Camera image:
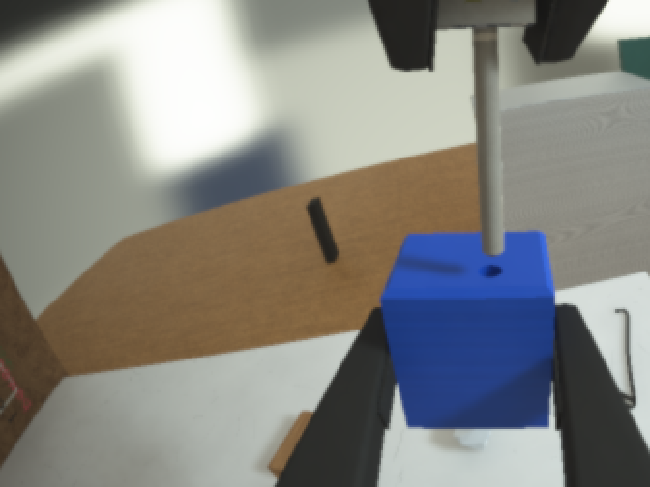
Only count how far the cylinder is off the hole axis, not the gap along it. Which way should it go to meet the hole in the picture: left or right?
Left
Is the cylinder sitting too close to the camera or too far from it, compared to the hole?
Too close
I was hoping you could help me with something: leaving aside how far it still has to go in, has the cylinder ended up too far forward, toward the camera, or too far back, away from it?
forward
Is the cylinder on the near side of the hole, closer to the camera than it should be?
Yes
